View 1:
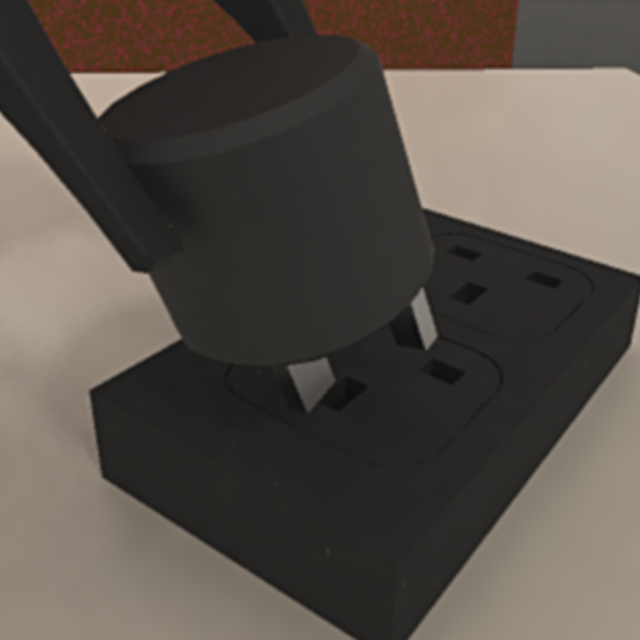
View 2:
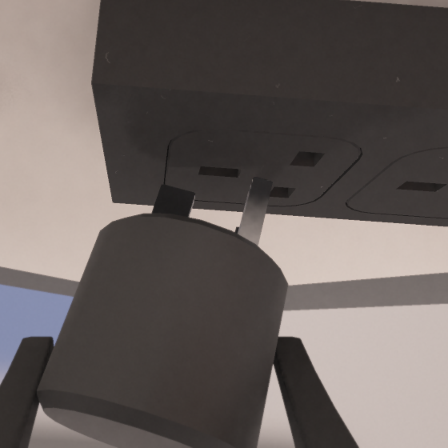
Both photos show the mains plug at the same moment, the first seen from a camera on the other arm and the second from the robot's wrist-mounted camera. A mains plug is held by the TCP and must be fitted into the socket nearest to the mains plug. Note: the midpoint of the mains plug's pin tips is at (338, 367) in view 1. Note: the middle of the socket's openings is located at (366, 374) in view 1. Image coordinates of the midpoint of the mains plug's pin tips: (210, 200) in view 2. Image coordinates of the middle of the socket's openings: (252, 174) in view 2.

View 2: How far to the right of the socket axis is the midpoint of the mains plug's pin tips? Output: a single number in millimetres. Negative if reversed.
-9
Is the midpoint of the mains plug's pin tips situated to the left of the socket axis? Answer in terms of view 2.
yes
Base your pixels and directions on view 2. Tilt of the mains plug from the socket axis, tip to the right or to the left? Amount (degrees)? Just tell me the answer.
right, 11 degrees
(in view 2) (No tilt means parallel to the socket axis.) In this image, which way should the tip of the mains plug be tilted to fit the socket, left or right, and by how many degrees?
Left, 11 degrees
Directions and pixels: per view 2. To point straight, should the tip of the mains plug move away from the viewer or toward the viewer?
toward
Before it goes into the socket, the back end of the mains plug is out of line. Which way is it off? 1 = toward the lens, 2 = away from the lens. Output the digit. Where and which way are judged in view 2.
1
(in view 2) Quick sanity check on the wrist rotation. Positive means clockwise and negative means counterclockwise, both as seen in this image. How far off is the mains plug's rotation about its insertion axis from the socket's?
-2°
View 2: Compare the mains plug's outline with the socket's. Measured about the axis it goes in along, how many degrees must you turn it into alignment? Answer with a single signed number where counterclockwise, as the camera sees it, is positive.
-2 degrees
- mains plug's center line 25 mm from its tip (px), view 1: (292, 249)
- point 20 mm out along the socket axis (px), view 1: (370, 281)
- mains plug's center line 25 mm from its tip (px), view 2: (181, 299)
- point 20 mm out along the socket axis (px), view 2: (250, 259)
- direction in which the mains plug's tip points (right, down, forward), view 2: [0.28, -0.84, 0.47]
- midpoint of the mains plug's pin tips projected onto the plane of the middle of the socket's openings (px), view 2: (211, 172)
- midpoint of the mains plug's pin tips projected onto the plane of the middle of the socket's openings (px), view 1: (338, 399)
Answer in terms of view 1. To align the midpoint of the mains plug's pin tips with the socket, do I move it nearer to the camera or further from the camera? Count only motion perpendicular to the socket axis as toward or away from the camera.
further
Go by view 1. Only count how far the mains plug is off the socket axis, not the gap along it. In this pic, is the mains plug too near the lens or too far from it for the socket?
Too near
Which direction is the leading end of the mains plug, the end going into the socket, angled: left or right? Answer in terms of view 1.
right
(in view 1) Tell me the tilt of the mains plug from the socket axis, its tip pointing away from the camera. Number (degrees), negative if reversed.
3
